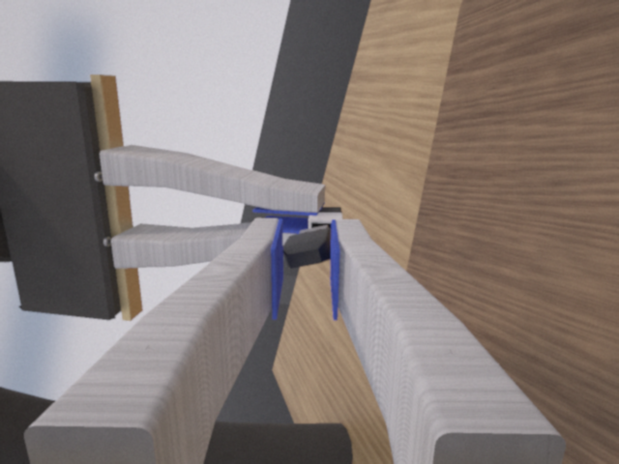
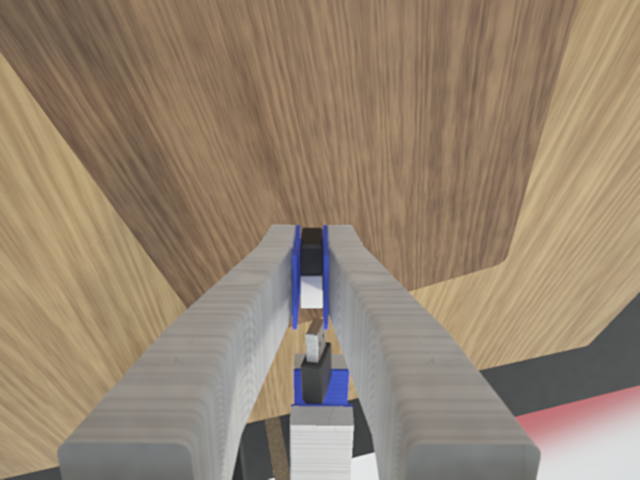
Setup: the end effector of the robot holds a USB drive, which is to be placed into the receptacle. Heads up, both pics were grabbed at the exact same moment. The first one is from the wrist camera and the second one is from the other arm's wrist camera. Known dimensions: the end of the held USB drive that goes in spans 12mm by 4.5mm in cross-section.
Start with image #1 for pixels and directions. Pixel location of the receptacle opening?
[325, 228]

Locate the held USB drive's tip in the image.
[315, 232]

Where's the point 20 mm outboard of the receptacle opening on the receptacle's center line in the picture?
[324, 243]

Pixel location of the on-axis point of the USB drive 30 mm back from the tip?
[305, 255]

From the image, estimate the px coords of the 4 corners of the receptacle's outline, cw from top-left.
[311, 222], [339, 223], [339, 234], [311, 233]

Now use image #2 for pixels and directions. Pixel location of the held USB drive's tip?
[315, 326]

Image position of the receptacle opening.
[312, 295]

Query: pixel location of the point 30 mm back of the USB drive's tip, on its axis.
[317, 390]

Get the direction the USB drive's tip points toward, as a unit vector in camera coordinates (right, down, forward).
[-0.02, -0.93, -0.37]

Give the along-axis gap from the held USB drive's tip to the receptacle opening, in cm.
1.06 cm

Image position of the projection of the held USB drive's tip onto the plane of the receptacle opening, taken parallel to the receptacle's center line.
[315, 302]

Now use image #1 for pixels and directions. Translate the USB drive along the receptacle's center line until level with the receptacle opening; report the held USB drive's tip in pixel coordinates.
[315, 225]

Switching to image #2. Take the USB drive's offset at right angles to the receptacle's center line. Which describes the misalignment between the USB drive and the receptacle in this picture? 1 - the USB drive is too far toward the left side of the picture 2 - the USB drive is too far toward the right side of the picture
2

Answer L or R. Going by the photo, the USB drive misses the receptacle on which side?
R

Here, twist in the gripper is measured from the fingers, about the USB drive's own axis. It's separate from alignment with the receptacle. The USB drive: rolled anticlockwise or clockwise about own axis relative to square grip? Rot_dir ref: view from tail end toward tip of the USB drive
anticlockwise

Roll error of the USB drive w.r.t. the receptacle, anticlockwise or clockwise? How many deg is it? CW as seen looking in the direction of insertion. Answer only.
anticlockwise, 14 deg

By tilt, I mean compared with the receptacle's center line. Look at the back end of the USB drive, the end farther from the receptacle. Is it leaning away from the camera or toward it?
Toward it

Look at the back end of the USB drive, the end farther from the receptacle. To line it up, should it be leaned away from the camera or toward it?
Away

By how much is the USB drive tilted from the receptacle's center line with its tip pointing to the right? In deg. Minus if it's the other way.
-2

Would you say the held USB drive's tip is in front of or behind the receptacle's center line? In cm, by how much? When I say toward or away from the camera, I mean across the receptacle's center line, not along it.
in front, 0.43 cm

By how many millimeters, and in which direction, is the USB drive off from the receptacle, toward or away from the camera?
4.3 mm toward the camera
